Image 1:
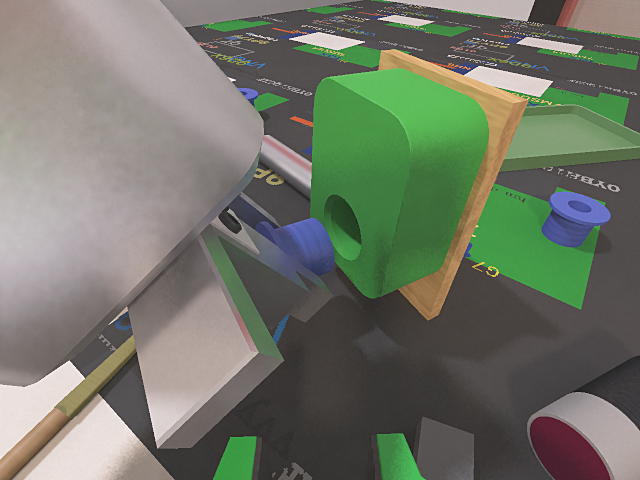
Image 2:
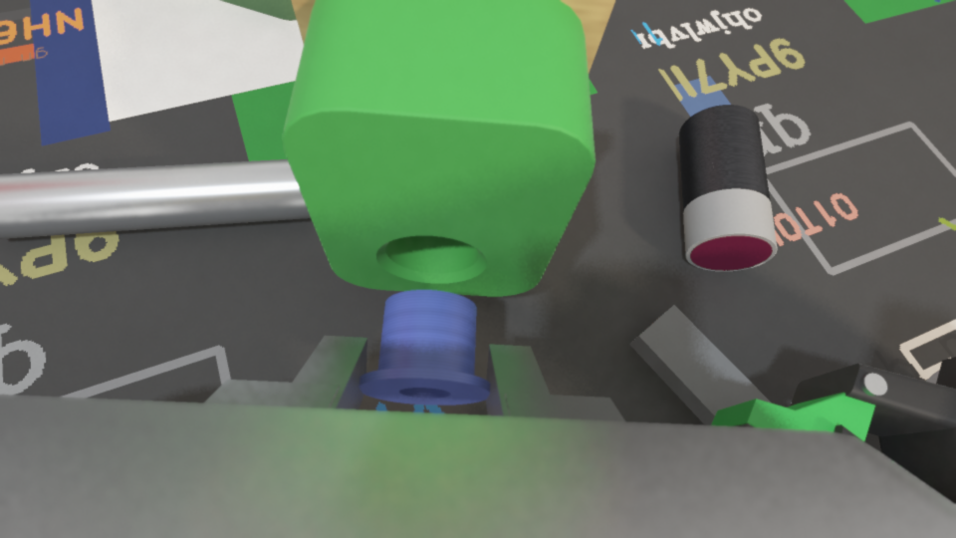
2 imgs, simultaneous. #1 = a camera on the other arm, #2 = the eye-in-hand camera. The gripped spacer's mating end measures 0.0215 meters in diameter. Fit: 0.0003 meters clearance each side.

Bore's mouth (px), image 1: (341, 227)
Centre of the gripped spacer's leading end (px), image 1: (319, 245)
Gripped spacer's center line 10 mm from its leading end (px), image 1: (295, 253)
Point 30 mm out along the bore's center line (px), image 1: (268, 251)
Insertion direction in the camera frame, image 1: [0.87, -0.29, 0.40]
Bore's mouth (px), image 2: (431, 261)
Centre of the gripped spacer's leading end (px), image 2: (431, 307)
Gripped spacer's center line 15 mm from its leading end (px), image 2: (426, 369)
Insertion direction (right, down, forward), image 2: [0.03, -0.90, 0.42]
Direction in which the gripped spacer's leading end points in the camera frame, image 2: [0.03, -0.90, 0.42]
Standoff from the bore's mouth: 0.98 cm
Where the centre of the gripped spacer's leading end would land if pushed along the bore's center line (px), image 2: (433, 269)
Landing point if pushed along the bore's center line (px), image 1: (341, 237)

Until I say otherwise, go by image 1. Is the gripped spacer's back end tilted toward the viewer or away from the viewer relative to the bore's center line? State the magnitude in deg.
0°

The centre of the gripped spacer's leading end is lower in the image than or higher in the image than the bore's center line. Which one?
Lower

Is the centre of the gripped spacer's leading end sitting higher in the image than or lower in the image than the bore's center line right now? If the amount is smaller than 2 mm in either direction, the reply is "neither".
Lower

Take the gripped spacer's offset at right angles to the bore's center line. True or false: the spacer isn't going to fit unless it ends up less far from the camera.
True

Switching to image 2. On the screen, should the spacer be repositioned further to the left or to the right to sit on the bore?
It should be repositioned further to the left.
